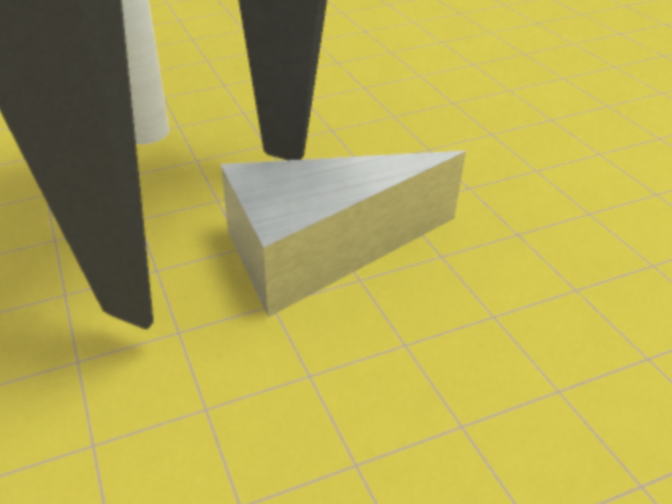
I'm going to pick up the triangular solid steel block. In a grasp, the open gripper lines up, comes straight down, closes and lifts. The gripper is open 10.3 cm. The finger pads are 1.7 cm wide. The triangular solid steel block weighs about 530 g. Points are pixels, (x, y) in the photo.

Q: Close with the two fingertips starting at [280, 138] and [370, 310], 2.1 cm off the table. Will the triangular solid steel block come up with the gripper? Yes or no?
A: Yes
